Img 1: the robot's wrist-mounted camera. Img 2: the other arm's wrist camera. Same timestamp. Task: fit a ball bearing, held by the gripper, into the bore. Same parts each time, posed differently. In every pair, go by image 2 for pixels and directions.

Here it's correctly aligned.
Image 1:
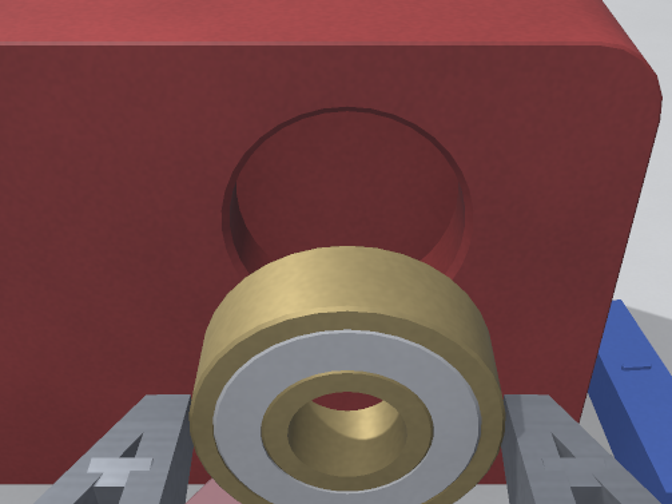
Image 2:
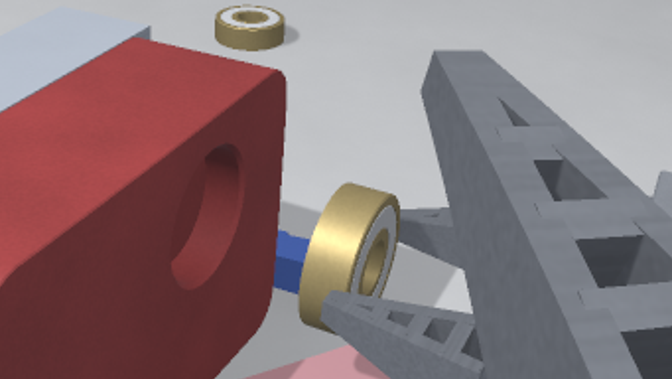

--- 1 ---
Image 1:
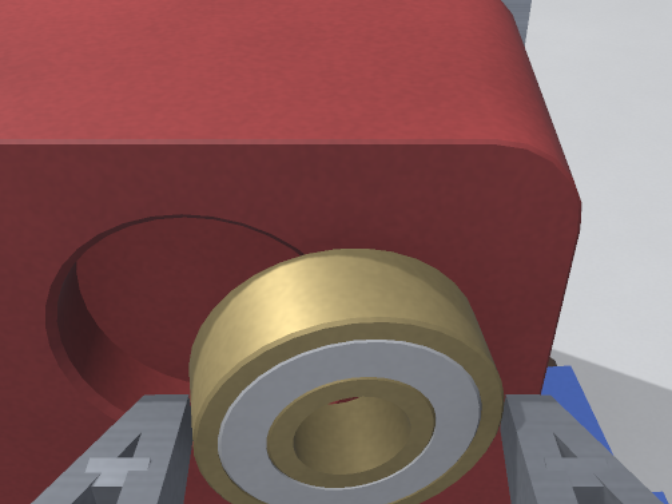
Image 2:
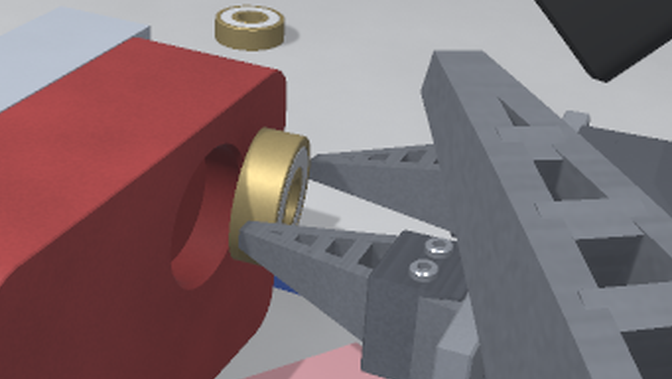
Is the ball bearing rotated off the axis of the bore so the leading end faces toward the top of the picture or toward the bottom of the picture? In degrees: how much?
3 degrees down
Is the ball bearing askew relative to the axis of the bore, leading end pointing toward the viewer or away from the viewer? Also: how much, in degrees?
9 degrees toward

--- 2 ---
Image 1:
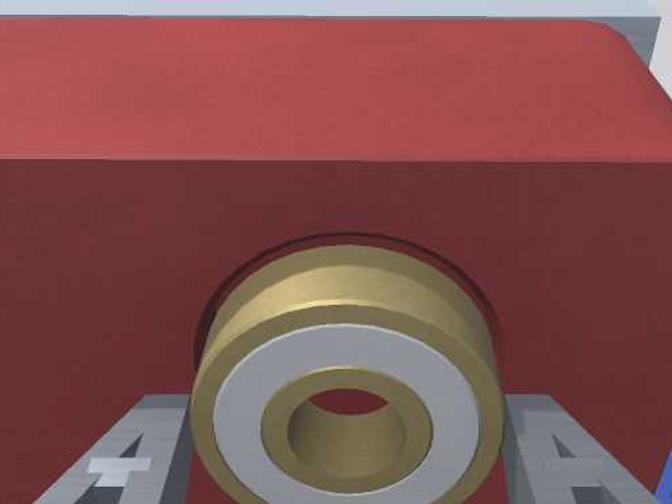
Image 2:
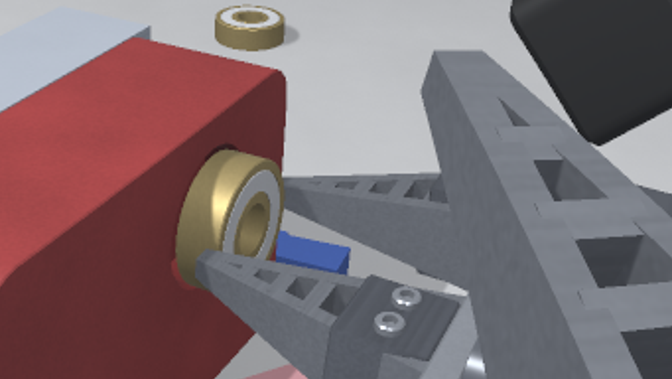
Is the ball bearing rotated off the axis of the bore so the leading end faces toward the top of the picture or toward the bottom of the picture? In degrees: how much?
1 degree down
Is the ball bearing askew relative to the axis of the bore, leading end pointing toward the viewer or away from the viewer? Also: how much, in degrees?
2 degrees away

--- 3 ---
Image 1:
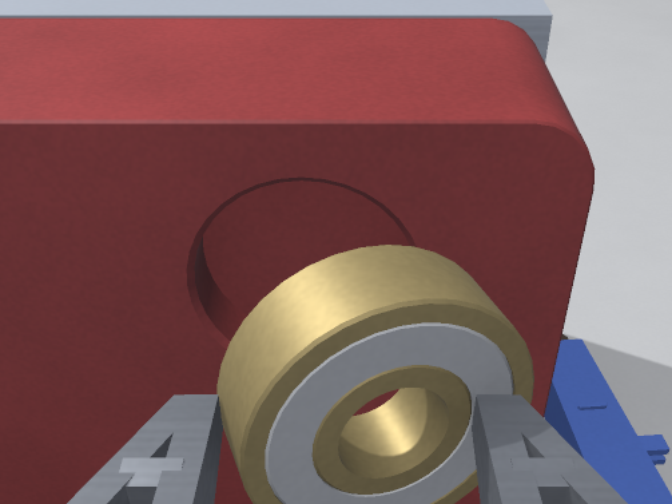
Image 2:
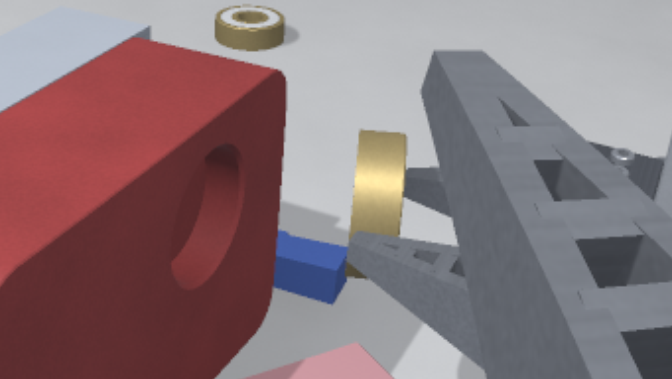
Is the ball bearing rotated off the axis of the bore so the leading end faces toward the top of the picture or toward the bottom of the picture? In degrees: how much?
11 degrees down
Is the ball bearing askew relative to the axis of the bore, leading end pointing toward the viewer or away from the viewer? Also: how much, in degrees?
16 degrees toward
